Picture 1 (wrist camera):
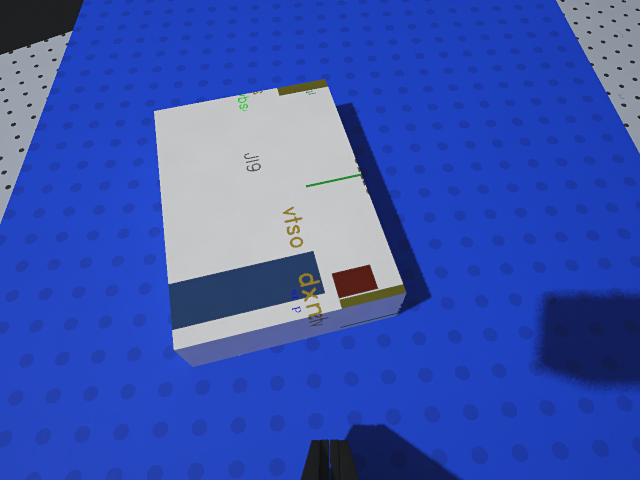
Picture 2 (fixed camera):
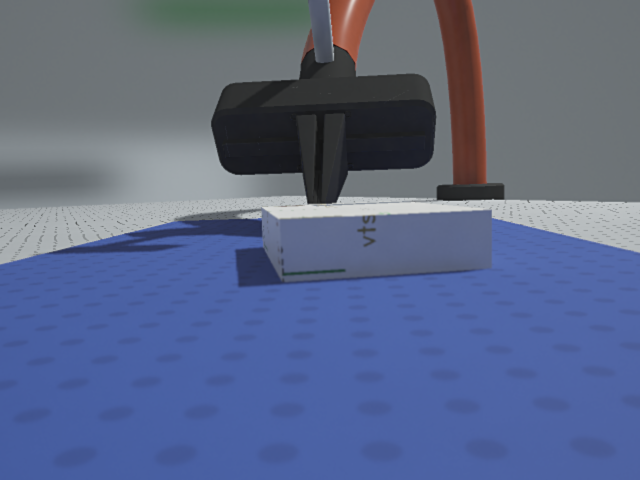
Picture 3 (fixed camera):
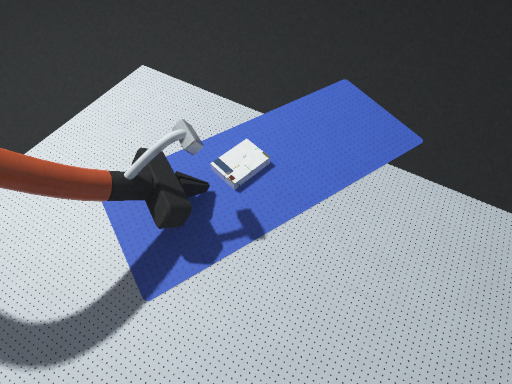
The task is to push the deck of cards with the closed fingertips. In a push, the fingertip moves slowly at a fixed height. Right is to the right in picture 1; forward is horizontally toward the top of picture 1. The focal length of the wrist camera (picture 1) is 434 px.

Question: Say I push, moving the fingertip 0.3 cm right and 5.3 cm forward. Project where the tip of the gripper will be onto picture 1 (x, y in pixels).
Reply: (336, 276)

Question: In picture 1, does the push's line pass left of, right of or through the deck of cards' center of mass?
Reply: Right of it

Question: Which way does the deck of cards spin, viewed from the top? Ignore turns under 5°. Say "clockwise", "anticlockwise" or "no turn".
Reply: anticlockwise

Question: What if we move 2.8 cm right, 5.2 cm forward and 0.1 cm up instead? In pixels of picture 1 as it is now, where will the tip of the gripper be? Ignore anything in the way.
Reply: (416, 277)
